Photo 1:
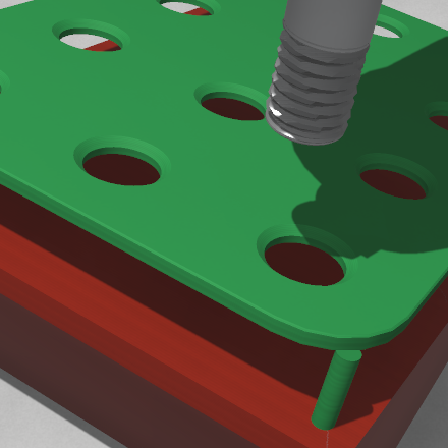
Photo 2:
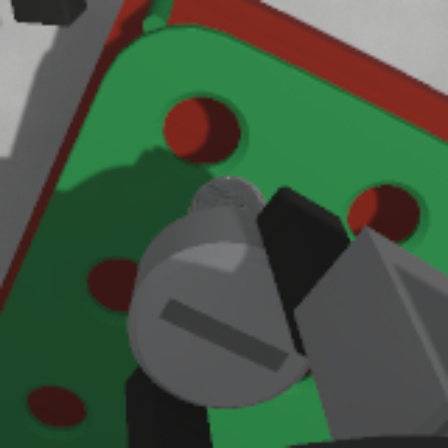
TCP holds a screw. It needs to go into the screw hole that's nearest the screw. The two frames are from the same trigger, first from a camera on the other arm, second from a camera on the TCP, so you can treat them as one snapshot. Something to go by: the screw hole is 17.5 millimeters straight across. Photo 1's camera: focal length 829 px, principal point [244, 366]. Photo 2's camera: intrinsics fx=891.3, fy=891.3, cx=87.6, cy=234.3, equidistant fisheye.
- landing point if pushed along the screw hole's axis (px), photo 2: [232, 155]
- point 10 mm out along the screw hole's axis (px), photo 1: [319, 212]
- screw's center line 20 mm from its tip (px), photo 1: [329, 20]

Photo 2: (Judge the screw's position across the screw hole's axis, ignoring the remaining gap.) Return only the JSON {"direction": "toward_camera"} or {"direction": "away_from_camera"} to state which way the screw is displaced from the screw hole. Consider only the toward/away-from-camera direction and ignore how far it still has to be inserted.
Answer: {"direction": "away_from_camera"}

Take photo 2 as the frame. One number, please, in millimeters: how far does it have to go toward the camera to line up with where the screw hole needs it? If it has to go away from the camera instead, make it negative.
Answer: +3.8 mm
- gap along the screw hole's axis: 25.1 mm

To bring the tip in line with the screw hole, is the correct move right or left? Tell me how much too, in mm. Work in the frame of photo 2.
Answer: left, 7.4 mm

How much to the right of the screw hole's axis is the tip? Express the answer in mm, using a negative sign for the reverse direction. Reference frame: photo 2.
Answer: 7.4
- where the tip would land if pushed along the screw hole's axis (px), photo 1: [275, 234]
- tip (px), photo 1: [304, 123]
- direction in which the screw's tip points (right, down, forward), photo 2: [0.15, -0.44, 0.89]
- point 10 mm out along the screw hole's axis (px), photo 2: [198, 156]
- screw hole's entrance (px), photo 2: [201, 136]
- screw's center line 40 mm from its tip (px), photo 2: [225, 315]

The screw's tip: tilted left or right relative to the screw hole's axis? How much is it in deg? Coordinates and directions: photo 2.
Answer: left, 0.9 degrees

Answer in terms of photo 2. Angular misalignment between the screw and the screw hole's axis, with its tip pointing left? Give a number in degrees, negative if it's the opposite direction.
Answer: 0.9
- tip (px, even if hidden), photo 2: [228, 211]

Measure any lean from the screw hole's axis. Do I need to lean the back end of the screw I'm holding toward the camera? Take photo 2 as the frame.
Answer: No.

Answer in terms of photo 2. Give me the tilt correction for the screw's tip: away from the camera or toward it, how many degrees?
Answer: Toward the camera, 5.4°
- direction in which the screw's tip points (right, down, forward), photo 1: [-0.16, 0.67, 0.73]
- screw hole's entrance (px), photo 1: [307, 253]
